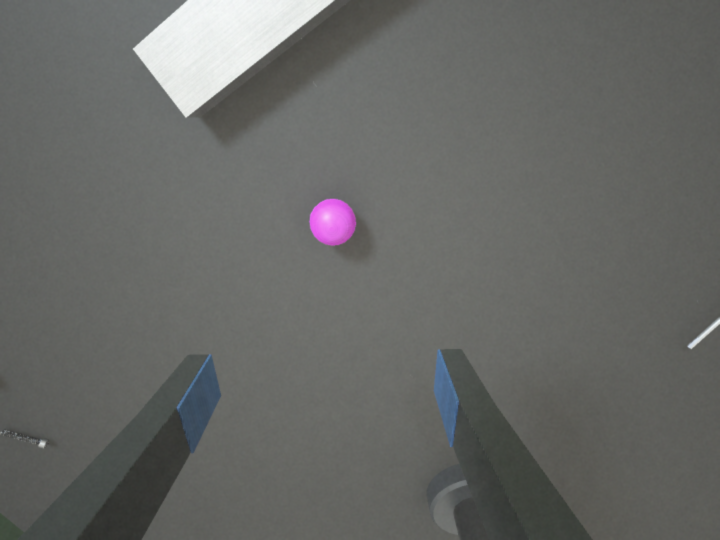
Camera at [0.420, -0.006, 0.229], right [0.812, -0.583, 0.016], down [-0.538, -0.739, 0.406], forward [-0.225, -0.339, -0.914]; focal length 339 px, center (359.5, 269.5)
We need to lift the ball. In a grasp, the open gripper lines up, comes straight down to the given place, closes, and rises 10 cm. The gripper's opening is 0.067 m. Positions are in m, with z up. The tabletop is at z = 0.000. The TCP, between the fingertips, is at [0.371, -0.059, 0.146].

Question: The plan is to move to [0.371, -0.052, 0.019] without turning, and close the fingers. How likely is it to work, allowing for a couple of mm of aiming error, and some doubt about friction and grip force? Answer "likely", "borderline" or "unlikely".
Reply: borderline

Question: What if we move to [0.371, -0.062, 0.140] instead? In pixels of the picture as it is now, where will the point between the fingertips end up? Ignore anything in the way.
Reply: [335, 368]

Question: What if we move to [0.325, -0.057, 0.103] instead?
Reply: [249, 352]

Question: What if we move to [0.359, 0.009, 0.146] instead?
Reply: [117, 223]

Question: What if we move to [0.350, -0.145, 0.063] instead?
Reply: [393, 386]

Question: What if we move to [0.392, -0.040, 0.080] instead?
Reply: [347, 225]

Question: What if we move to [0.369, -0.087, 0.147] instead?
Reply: [373, 429]

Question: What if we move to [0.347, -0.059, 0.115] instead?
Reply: [285, 348]

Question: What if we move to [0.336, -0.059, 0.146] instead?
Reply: [242, 422]
